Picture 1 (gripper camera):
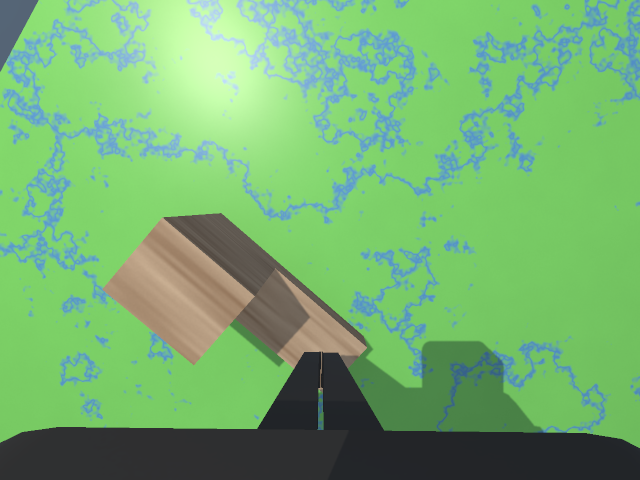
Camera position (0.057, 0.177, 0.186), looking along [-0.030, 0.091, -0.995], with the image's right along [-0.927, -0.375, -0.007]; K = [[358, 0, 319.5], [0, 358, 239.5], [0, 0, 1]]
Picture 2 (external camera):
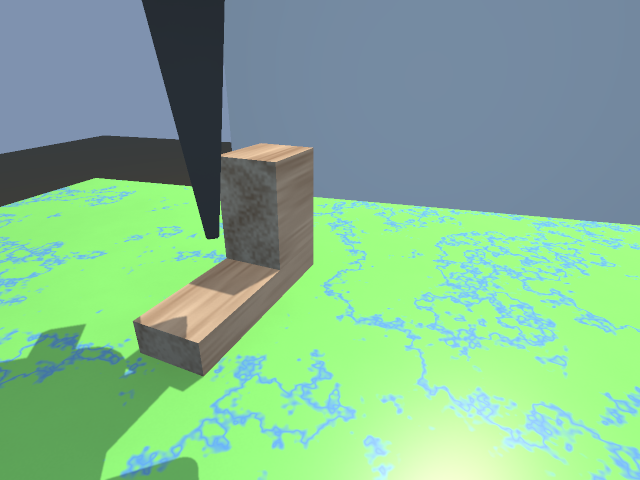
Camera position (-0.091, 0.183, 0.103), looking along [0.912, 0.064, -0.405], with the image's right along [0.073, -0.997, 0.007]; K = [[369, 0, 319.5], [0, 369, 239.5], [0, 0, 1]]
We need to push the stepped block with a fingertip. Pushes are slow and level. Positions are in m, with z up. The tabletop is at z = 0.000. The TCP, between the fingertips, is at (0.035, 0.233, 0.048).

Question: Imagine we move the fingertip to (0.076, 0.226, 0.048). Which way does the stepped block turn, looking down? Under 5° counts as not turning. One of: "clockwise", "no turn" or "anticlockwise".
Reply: no turn
